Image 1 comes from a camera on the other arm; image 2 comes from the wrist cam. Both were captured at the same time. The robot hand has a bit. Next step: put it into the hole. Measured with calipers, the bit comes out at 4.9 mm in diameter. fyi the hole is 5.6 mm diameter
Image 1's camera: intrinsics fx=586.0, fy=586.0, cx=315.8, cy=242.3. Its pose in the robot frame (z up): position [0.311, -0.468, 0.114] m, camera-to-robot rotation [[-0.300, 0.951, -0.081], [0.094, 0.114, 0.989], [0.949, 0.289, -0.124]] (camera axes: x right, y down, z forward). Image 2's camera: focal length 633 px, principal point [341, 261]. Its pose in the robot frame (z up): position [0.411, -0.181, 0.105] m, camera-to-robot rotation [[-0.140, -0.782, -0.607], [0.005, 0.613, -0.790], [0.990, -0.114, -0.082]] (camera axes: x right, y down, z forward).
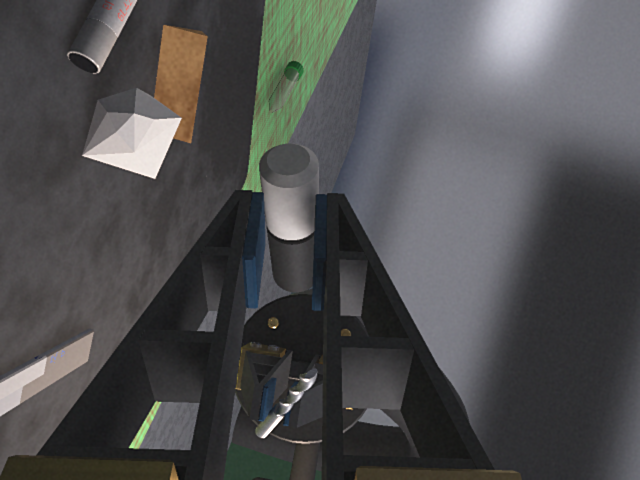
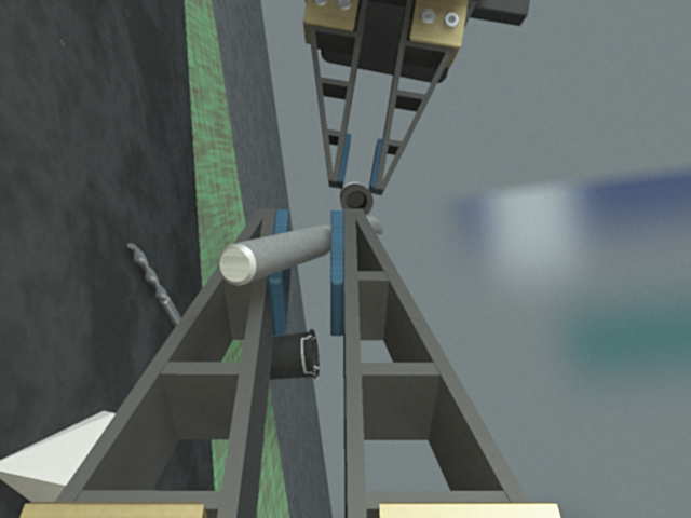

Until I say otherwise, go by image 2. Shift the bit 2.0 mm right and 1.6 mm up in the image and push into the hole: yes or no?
No. That move goes the wrong way. Tilt the bit's rear end 18.1° right, pivoting on its leading end. Shift the bit 2.0 mm left and 1.6 mm up in the image. Then push it straight in.
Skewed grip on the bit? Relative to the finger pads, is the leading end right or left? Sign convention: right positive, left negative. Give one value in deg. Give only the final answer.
18.1
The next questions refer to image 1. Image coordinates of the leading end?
[311, 374]
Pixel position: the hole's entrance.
[296, 272]
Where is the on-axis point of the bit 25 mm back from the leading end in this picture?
[288, 399]
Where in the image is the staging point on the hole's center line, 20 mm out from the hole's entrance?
[299, 316]
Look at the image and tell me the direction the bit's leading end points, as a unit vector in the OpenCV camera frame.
[0.30, -0.52, -0.80]
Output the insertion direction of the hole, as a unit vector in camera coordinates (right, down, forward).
[-0.01, -0.58, -0.82]
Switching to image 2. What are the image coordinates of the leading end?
[375, 225]
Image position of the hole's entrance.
[357, 201]
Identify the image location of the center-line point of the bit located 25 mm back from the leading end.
[339, 235]
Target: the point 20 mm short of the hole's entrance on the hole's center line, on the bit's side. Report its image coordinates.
[359, 206]
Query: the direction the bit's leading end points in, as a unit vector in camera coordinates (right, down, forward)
[0.30, -0.13, 0.95]
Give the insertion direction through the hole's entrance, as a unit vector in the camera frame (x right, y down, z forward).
[-0.01, -0.15, 0.99]
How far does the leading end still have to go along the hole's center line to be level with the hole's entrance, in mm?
58.0 mm
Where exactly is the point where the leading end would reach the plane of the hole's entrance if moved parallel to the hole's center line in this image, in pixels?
[363, 206]
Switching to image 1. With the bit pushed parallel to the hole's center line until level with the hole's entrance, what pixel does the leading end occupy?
[306, 267]
